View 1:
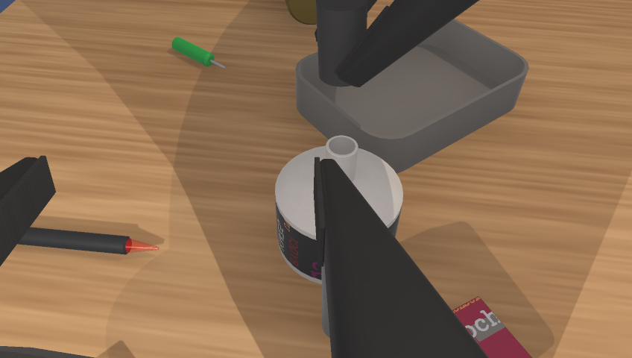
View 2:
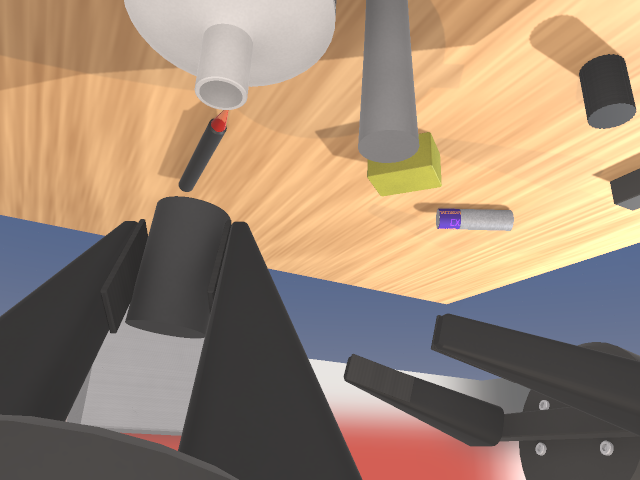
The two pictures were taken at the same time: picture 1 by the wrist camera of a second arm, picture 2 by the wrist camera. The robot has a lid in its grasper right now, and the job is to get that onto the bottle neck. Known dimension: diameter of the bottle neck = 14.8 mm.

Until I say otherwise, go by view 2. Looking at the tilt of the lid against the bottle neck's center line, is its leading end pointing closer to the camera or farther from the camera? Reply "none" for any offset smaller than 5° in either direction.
none
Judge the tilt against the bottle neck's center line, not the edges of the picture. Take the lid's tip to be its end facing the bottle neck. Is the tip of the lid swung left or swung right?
It's swung right.
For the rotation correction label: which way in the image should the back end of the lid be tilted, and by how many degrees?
Right, 4.8°
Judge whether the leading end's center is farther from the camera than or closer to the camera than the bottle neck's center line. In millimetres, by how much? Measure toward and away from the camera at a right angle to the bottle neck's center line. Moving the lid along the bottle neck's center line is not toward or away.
Farther, 1.6 mm
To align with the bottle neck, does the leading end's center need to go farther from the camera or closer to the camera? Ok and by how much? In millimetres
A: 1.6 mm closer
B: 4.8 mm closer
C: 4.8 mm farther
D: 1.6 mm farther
A
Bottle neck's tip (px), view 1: [342, 145]
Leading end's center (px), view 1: [342, 74]
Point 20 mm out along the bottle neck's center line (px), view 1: [344, 110]
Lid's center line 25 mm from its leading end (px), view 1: [341, 15]
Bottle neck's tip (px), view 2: [221, 94]
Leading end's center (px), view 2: [194, 212]
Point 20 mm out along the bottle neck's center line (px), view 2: [212, 155]
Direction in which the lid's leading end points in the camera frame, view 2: [0.13, -0.93, 0.35]
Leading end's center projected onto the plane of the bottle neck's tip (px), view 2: [211, 96]
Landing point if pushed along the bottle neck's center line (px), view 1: [337, 142]
